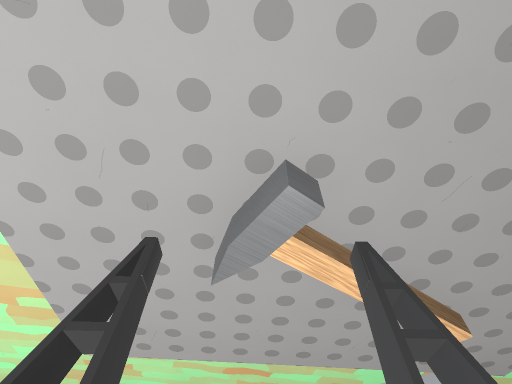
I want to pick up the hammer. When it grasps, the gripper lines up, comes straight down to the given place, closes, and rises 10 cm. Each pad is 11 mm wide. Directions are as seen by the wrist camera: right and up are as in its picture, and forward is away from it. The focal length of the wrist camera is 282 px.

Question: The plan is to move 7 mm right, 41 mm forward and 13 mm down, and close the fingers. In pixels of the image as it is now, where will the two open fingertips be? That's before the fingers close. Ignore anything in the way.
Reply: [195, 254] and [339, 257]

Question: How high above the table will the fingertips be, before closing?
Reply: 8 mm

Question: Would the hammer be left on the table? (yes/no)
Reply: yes

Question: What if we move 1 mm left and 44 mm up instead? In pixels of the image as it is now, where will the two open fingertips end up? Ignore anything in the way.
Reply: [158, 146] and [350, 149]

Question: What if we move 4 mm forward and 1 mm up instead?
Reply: [163, 241] and [348, 245]
